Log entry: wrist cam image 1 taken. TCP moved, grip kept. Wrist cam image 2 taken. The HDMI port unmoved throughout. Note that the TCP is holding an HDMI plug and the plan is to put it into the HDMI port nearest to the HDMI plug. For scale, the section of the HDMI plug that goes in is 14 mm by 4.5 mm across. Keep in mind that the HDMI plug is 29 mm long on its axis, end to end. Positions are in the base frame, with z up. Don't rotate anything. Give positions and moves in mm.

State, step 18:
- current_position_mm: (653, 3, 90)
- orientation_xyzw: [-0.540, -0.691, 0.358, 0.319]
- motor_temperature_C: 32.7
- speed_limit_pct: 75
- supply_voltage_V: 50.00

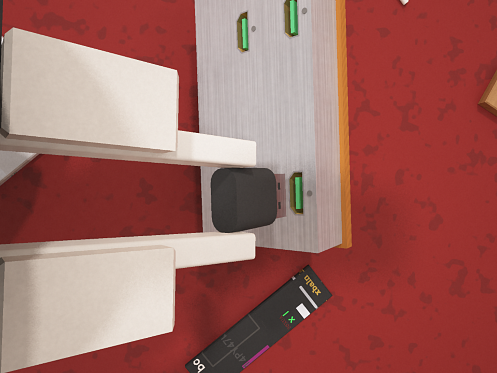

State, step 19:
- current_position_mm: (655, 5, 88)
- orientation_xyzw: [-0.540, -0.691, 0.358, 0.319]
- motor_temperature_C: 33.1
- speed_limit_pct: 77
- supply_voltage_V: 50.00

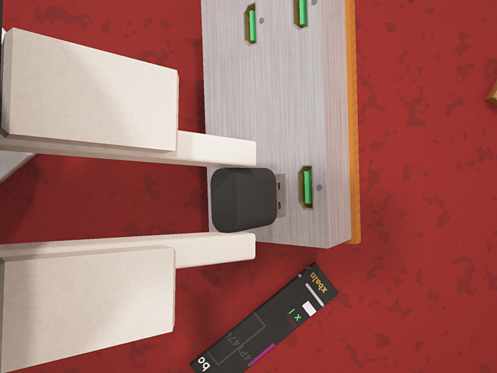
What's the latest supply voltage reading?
50.00 V
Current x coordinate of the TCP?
655
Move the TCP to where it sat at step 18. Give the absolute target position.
(653, 3, 90)
